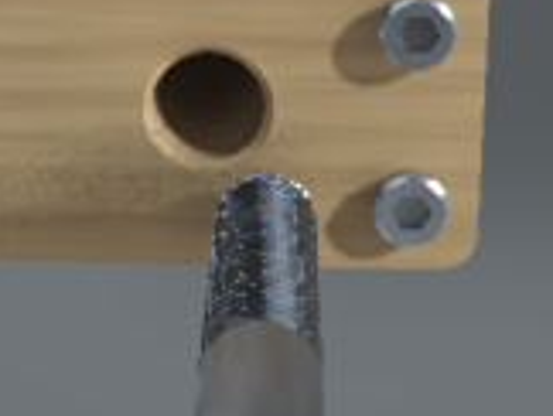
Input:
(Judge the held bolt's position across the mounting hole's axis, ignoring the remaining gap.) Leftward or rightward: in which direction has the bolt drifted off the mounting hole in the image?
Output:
Rightward
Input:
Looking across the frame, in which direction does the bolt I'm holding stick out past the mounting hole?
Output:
To the right.
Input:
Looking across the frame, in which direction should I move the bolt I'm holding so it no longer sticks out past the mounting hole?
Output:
To the left.
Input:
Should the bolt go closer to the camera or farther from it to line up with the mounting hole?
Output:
Closer
